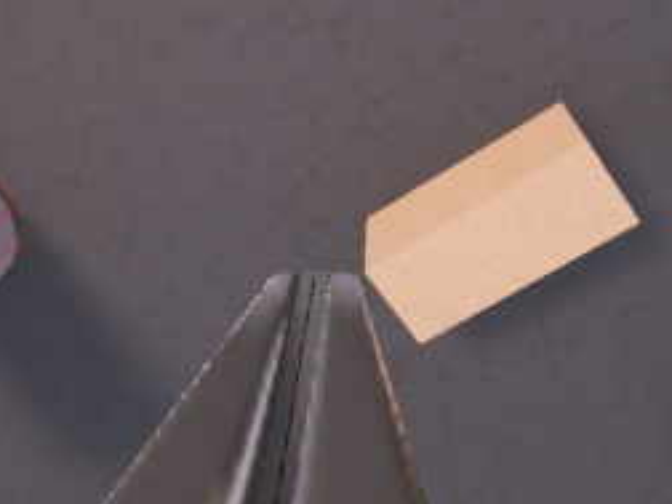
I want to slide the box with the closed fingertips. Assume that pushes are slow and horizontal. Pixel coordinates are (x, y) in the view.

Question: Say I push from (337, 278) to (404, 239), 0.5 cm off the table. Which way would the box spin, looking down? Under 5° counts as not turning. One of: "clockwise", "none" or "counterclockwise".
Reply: none
